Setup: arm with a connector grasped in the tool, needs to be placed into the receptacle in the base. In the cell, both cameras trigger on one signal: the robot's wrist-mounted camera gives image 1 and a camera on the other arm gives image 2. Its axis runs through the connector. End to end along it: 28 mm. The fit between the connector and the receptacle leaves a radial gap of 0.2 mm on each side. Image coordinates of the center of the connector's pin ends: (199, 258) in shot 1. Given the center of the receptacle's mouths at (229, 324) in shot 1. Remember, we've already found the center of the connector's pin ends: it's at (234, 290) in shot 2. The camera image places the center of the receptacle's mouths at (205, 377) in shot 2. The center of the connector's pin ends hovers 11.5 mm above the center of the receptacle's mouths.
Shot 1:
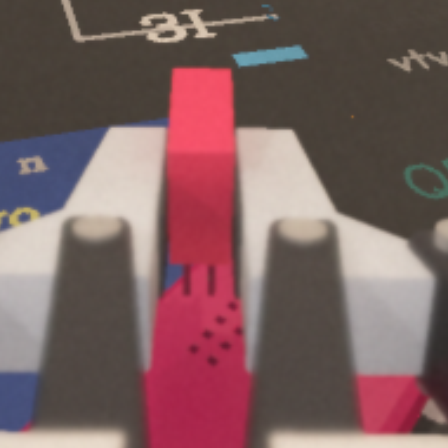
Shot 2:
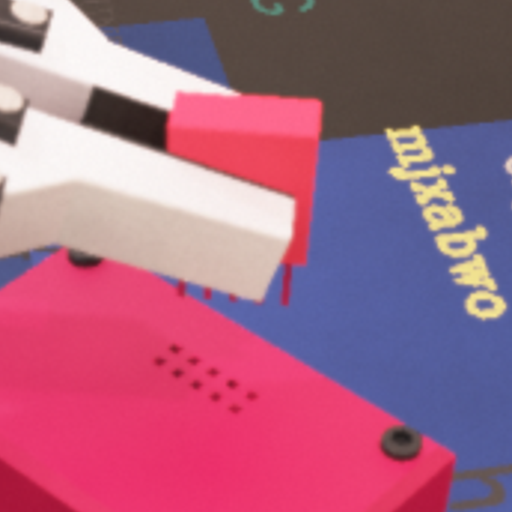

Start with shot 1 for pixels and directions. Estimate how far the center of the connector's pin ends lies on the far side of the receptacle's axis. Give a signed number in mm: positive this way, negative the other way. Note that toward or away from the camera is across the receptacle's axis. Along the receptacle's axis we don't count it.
3
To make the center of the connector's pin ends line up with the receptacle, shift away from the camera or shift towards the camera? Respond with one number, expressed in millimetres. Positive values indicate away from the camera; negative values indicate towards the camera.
-3
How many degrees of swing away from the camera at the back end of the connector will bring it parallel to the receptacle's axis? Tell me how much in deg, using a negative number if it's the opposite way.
-0.5
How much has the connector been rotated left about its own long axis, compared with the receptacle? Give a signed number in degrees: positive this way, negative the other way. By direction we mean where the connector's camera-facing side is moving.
-36.2
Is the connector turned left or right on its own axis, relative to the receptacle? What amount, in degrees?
right, 36.2 degrees
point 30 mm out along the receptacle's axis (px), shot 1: (241, 180)
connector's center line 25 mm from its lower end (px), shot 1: (201, 123)
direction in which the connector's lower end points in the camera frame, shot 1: [-0.02, 0.79, 0.62]
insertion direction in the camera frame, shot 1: [-0.04, 0.78, 0.63]
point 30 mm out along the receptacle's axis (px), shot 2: (211, 200)
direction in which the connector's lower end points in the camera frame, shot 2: [-0.02, 0.66, 0.75]
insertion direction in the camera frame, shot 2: [-0.01, 0.65, 0.76]
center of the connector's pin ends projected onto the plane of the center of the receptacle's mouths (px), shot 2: (230, 354)
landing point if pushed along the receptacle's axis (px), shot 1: (197, 307)
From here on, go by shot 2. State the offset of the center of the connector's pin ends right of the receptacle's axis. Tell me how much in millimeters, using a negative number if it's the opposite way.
3
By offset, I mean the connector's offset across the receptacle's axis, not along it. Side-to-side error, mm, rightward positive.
3 mm
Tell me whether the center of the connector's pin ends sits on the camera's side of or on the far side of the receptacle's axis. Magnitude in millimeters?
far side, 5 mm
